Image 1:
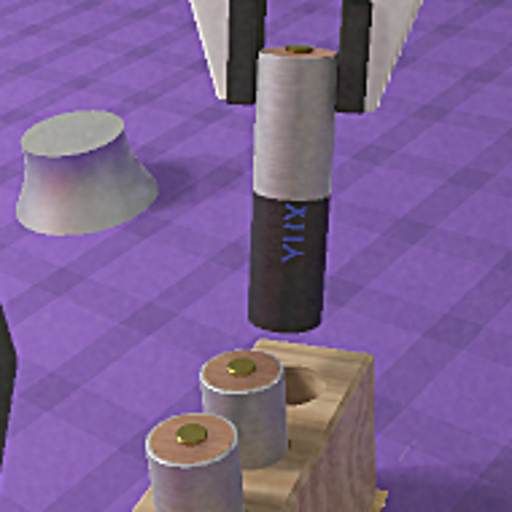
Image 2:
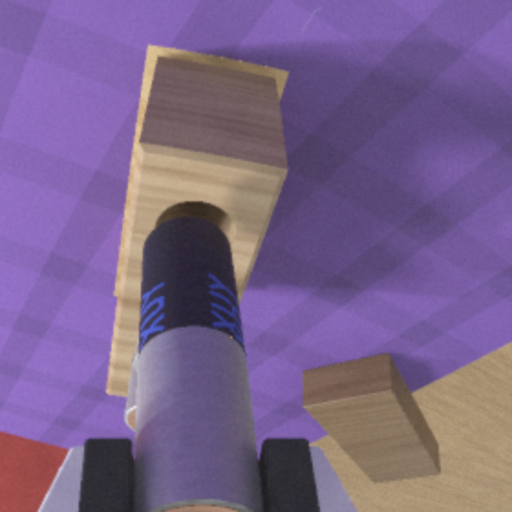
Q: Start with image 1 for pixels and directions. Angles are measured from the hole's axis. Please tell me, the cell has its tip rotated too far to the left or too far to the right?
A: Too far to the left.
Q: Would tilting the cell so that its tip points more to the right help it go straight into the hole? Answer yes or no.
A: yes
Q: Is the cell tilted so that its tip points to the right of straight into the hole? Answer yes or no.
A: no
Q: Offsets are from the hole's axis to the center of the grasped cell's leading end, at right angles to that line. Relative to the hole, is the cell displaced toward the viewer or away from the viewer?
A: Away from the viewer
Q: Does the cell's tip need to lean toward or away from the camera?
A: It needs to lean away from the camera.
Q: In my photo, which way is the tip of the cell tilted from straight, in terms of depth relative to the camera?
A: Toward the camera
